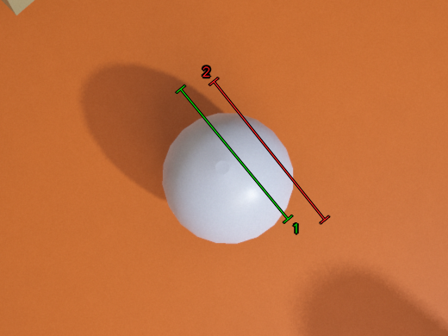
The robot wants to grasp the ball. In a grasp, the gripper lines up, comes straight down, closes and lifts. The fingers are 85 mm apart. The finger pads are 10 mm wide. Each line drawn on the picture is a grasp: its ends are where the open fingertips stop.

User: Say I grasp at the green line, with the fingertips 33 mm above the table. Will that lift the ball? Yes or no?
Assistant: Yes
